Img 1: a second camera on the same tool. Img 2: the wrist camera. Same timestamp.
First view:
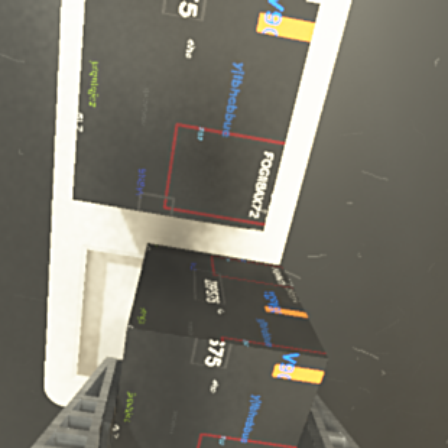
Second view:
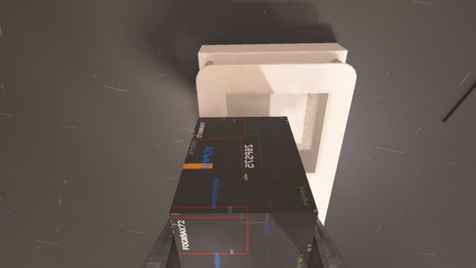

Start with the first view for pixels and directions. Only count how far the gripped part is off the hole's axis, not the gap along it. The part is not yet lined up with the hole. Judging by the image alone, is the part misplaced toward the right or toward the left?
Toward the right
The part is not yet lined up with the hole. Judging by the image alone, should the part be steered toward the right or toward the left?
Toward the left
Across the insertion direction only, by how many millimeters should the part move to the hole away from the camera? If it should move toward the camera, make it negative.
+8 mm
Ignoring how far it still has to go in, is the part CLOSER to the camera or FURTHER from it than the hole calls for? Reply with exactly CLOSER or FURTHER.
CLOSER
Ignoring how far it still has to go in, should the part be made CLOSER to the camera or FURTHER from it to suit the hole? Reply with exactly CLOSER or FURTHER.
FURTHER
